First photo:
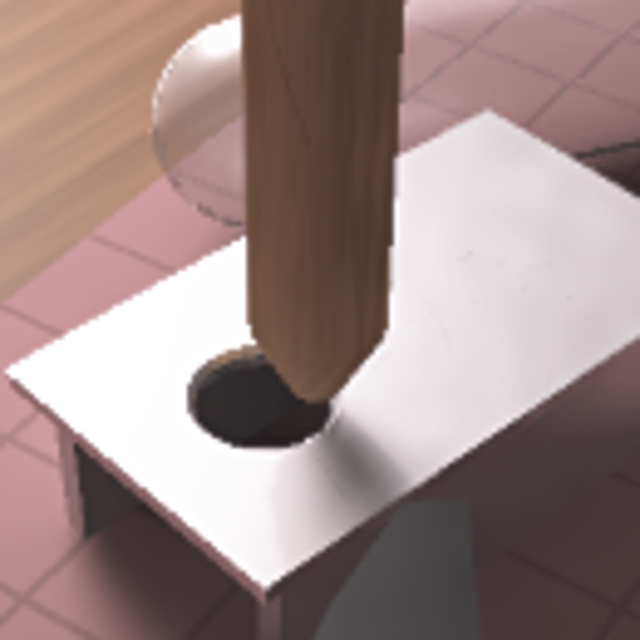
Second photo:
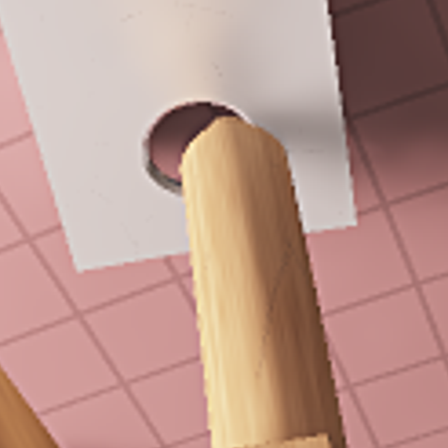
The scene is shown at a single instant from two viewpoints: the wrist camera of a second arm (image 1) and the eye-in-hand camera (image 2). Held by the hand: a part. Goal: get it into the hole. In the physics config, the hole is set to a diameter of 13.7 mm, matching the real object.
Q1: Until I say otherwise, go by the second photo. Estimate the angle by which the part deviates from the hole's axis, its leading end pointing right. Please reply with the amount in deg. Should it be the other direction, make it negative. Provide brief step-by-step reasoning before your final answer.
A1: Leading end at (228, 132)
50 mm back along its center line: (274, 411)
If it were straight, that would be at (274, 411)
The difference has a component of 0.0 px right
At about 10.03 px/mm, that's 0.0 / 10.03 = 0.0 mm
Its back end leans asin(0.0 / 50) = 0° that way
=> 0
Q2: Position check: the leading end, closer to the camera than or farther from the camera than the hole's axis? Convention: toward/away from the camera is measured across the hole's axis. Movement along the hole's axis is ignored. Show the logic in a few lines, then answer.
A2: The second photo: leading end at (228, 132), hole at (201, 150)
The first photo: leading end at (316, 383), hole at (263, 395)
Let g be the gap along the axis, d the offset away from the second photo's camera, and s the offset to the right in the second photo
s ≈ 3.8 mm
In the second photo it looks -1.7 mm out along the axis: 0.57 g + 0.82 d - 0.01 s = -1.7
In the first photo it looks 1.1 mm out along the axis: 0.73 g - 0.43 d - 0.53 s = 1.1
Solving: g = 2.2 mm, d = -3.5 mm
=> Closer
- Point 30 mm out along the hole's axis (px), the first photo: (260, 138)
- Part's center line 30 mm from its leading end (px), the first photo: (321, 121)
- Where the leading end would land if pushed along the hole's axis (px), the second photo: (227, 123)
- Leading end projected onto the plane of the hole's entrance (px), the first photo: (316, 400)
